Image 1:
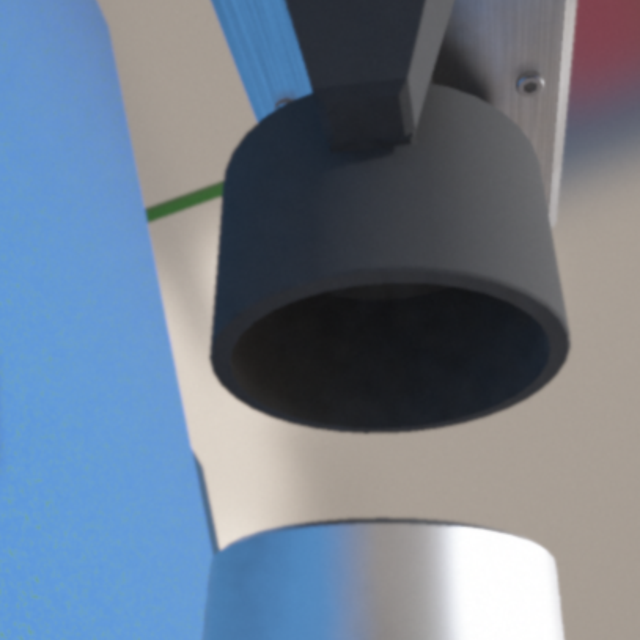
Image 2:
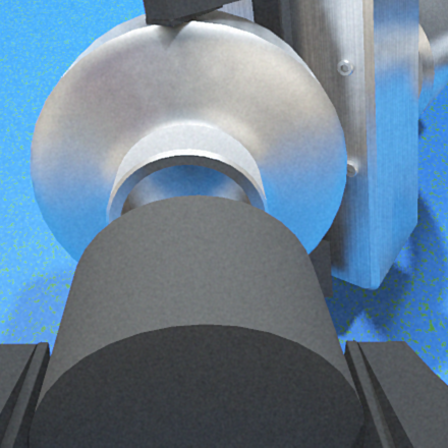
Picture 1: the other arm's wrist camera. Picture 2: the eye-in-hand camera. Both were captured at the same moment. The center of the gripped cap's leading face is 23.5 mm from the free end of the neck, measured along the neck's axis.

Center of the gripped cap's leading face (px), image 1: (390,368)
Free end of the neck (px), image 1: (382,565)
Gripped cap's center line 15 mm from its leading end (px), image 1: (385,267)
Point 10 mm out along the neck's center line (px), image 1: (382,478)
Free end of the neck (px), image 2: (187,224)
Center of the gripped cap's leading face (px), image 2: (194,297)
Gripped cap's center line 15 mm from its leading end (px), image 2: (197,373)
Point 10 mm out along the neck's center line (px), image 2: (186,253)
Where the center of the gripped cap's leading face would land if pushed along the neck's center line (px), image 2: (195,219)
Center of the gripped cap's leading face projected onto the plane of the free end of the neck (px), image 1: (391,560)
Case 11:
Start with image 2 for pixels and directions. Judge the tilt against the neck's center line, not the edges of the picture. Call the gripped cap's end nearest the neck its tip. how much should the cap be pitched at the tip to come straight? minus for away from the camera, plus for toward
-2°
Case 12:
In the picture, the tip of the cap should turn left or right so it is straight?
right
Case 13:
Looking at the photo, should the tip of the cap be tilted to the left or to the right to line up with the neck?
To the right.
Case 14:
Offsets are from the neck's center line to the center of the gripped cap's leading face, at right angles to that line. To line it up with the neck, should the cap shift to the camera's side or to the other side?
the other side
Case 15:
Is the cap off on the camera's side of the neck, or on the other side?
the camera's side
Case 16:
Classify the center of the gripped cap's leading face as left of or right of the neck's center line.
Right
